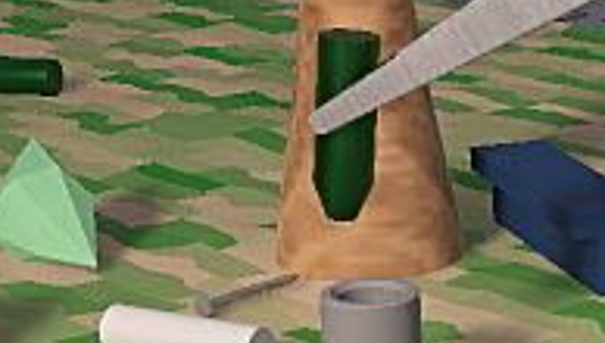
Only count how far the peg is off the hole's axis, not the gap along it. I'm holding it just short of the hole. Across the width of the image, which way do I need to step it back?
To the right.
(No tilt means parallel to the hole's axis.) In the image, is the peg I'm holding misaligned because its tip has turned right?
No
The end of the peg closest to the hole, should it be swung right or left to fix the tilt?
It should be swung right.
